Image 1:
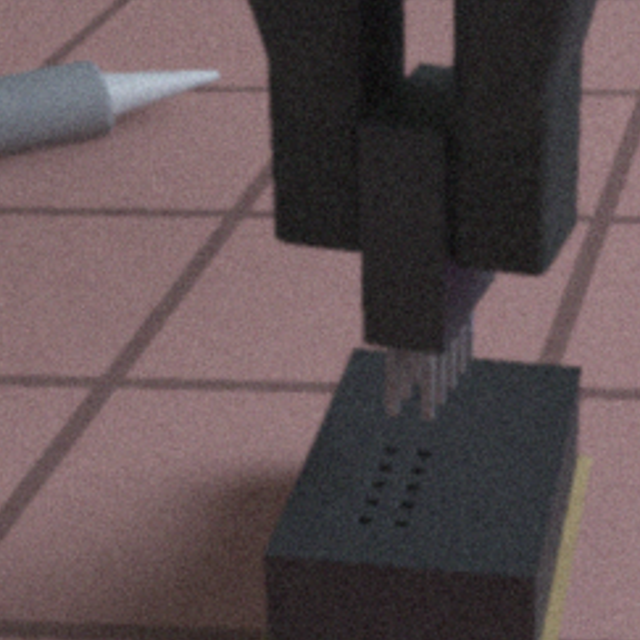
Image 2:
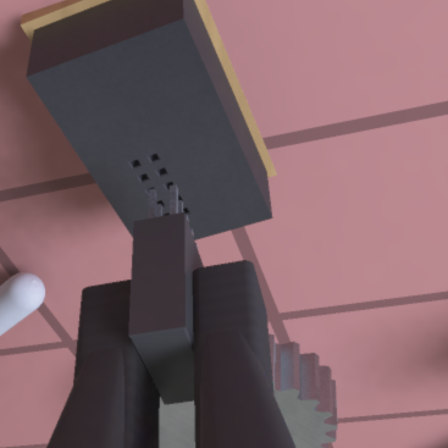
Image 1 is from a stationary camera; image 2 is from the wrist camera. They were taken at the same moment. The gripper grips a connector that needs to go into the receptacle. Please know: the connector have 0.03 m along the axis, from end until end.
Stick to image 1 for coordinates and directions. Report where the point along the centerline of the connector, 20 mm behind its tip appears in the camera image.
[431, 196]
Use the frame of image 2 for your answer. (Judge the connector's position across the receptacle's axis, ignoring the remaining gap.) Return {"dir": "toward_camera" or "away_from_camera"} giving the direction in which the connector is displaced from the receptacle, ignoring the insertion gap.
{"dir": "toward_camera"}
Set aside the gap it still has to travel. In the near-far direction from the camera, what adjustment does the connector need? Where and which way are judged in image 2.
Move it farther from the camera.
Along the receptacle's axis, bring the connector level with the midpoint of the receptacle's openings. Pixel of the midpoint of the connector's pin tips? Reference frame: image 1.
[431, 476]
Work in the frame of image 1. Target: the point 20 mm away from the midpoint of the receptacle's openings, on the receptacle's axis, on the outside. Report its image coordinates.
[393, 307]
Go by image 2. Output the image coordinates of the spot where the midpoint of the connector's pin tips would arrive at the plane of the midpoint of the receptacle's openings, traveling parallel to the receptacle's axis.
[173, 174]
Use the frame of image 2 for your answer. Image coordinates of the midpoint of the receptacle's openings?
[160, 188]
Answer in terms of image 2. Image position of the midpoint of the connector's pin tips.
[174, 219]
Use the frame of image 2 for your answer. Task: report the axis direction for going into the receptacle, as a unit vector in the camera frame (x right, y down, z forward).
[-0.01, -0.79, 0.61]
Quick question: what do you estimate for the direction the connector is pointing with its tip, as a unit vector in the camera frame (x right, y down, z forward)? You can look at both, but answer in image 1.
[-0.07, 0.87, 0.49]
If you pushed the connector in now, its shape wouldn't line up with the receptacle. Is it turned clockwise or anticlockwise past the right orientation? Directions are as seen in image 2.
It's turned clockwise past it.
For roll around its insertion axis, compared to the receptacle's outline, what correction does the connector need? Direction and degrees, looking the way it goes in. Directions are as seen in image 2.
Counterclockwise 8°
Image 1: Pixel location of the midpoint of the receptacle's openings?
[394, 484]
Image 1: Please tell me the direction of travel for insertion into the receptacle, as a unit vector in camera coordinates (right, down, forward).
[-0.07, 0.86, 0.50]
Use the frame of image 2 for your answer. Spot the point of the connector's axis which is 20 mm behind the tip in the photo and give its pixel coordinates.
[174, 314]
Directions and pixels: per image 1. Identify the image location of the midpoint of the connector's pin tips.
[431, 383]
